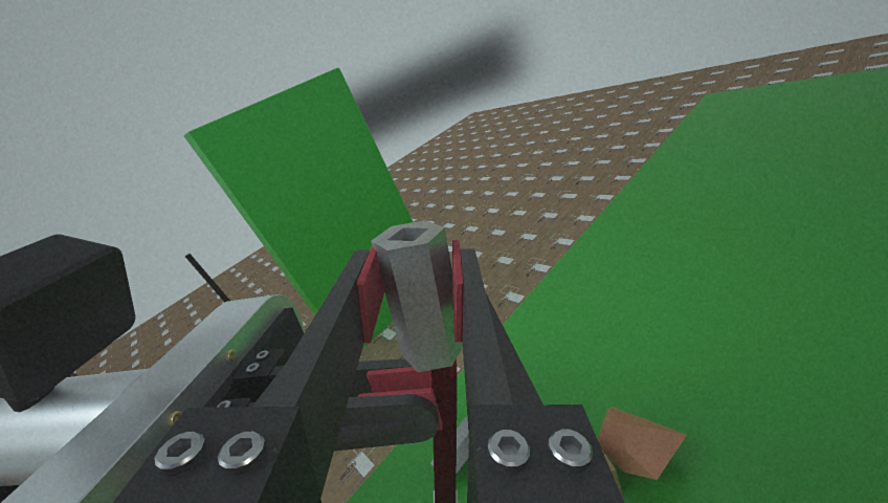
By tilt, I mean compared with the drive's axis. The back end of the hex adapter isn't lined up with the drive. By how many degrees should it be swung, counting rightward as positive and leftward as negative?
+9°
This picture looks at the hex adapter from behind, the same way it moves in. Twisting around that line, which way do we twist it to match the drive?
Counterclockwise.
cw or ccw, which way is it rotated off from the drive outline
cw
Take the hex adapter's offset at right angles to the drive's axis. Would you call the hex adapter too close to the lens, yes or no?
No
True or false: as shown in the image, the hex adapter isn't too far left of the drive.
False
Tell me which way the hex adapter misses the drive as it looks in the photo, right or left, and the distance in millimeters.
Left, 3.9 millimeters
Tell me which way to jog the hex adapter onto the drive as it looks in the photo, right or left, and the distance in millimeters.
Right, 3.9 millimeters
